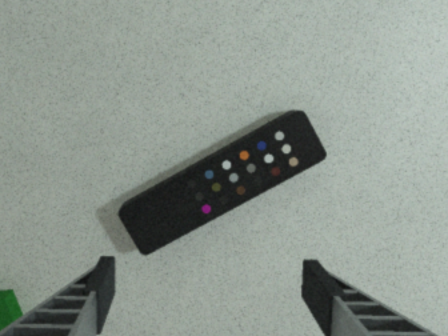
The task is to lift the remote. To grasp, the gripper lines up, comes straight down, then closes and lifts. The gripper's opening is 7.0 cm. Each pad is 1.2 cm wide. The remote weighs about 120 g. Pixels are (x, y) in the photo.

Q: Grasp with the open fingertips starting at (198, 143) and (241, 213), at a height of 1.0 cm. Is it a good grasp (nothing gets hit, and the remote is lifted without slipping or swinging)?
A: Yes
